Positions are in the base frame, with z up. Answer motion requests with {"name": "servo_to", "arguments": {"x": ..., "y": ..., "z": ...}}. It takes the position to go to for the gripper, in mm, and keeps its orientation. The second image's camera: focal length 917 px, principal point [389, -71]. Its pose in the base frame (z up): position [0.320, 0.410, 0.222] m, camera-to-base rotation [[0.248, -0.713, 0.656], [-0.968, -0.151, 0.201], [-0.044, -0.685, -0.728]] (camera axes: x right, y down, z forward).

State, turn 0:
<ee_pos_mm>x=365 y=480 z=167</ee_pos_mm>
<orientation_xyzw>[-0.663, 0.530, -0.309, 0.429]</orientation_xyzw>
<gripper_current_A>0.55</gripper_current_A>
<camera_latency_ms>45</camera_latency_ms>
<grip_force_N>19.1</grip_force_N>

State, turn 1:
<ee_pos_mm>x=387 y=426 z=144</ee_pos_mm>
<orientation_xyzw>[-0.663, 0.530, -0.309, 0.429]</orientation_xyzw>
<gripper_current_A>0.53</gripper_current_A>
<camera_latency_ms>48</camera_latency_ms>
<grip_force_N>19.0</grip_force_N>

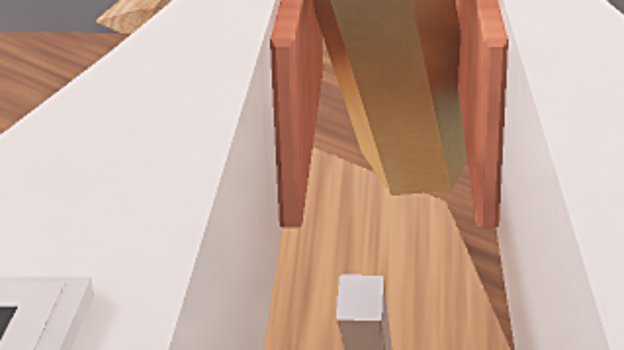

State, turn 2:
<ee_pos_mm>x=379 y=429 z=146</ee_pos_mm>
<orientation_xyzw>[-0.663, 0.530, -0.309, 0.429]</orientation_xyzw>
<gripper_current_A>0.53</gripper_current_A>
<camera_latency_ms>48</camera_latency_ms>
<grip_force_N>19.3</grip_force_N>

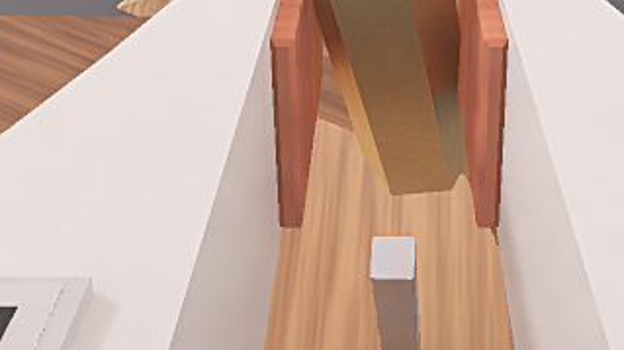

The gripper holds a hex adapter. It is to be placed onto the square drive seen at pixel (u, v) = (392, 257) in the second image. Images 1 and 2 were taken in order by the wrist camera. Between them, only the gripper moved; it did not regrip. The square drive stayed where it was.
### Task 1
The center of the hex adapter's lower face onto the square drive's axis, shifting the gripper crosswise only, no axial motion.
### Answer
{"name": "servo_to", "arguments": {"x": 379, "y": 434, "z": 146}}

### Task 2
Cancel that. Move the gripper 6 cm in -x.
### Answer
{"name": "servo_to", "arguments": {"x": 319, "y": 429, "z": 146}}
